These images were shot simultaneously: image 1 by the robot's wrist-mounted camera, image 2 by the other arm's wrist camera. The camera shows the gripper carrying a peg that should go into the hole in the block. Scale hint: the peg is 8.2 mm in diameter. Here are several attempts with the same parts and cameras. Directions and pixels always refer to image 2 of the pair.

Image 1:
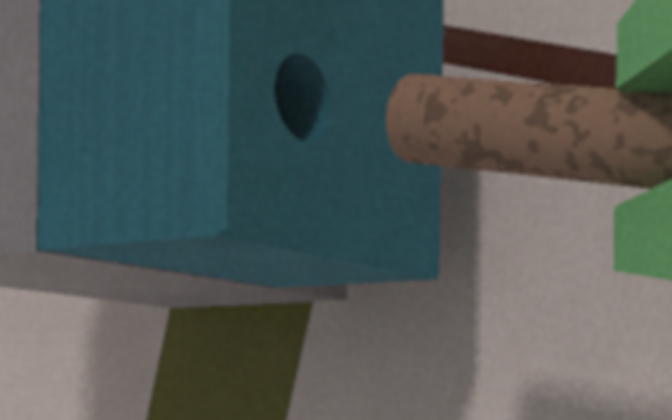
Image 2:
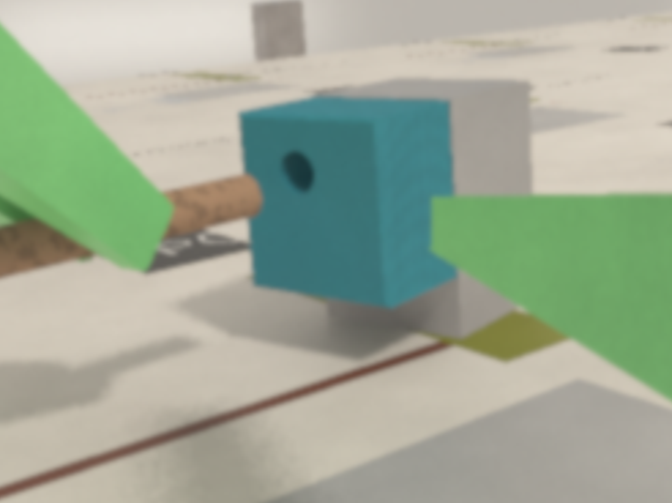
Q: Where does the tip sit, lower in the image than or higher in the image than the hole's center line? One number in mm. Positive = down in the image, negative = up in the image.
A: 1.6
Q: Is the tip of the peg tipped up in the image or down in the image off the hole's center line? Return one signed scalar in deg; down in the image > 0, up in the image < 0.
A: 3
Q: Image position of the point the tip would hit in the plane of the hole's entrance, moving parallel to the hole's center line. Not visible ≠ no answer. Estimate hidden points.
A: (287, 184)

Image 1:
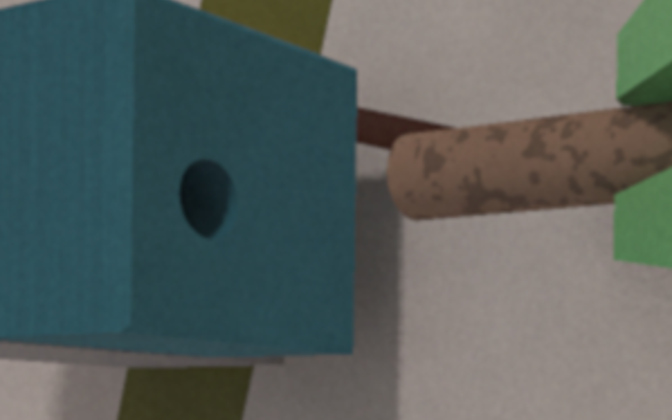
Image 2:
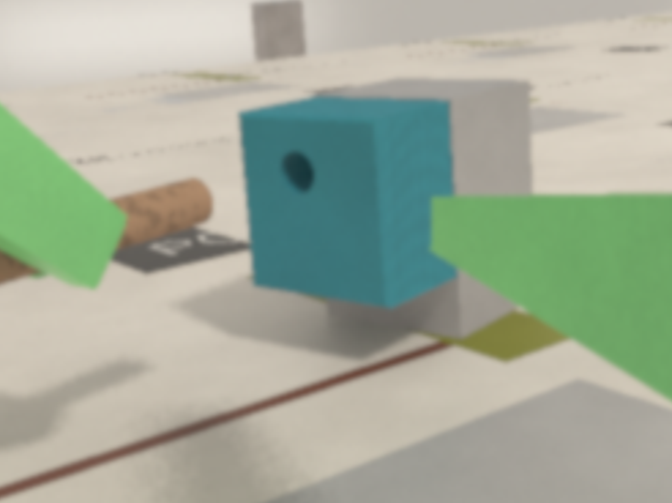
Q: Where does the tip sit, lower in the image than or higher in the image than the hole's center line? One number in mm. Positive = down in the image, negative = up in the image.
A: 0.0
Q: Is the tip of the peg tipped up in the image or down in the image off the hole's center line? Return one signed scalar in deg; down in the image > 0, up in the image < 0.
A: 0
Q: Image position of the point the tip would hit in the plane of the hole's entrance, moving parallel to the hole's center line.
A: (297, 172)

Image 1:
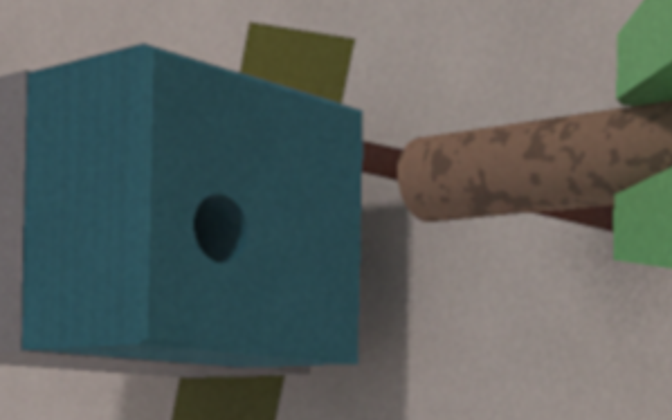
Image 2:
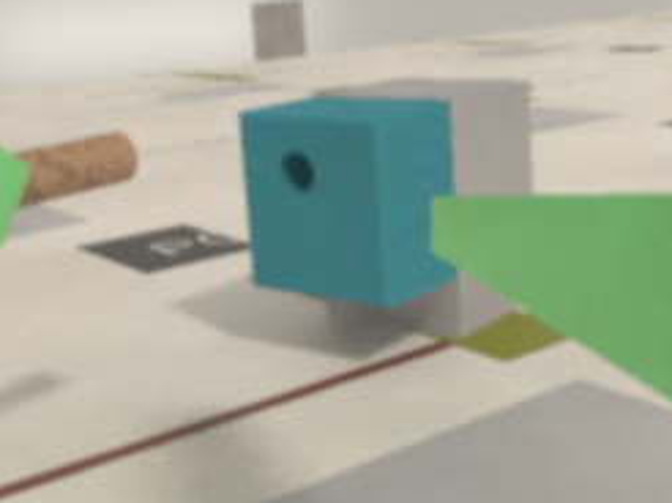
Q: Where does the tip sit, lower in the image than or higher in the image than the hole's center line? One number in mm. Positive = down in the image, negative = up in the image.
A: -10.2
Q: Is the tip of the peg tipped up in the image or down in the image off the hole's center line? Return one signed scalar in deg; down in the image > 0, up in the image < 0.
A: 0
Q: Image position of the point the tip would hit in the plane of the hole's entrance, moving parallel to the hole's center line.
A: (292, 118)

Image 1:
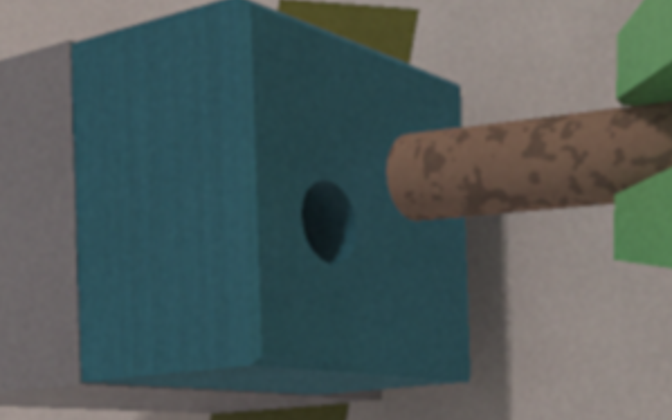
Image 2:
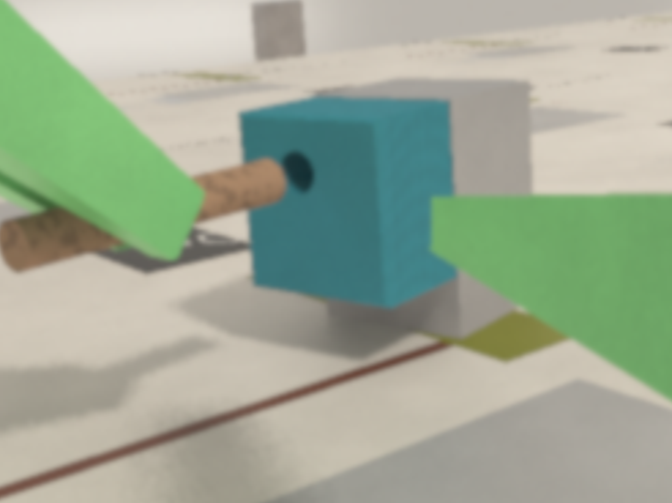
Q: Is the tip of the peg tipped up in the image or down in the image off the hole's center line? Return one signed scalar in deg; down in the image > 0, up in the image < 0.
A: 1
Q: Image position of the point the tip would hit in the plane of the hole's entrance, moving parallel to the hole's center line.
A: (308, 170)

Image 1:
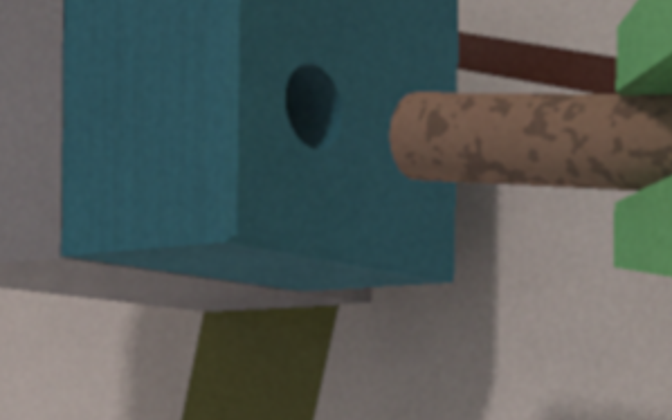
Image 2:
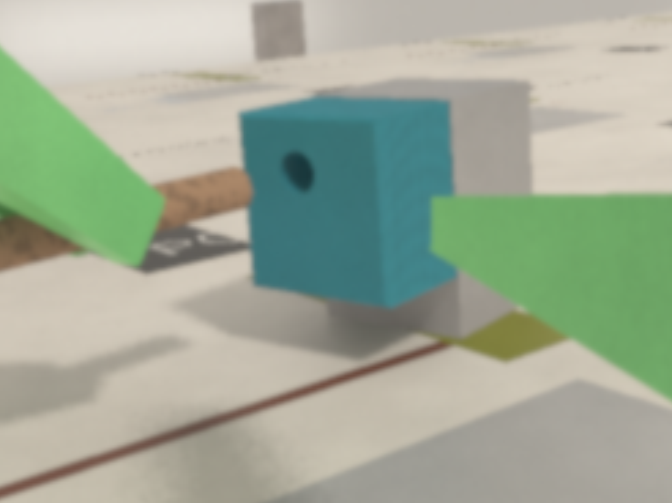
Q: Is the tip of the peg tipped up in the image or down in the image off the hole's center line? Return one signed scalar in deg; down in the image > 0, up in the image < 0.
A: 2
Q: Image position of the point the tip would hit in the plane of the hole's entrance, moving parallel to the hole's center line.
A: (281, 175)

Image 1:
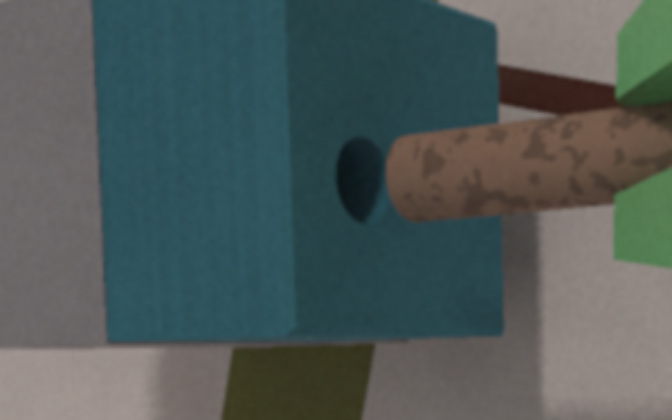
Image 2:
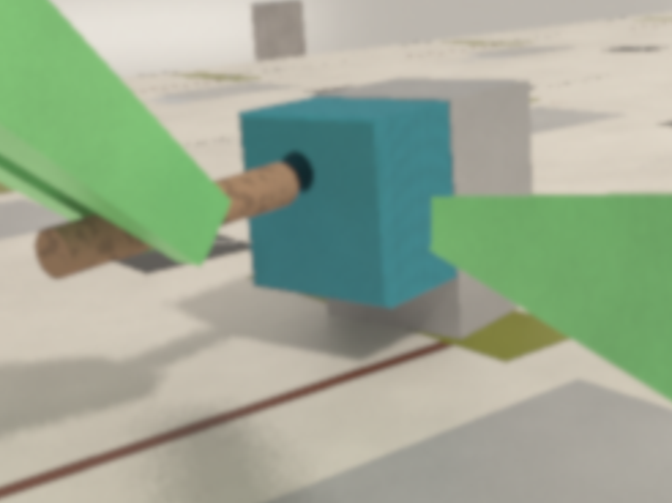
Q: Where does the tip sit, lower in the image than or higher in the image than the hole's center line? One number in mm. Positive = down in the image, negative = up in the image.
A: 1.3
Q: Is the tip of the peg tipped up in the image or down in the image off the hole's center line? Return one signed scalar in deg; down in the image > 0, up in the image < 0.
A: -1
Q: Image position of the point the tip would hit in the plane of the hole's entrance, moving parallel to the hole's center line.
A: (297, 179)
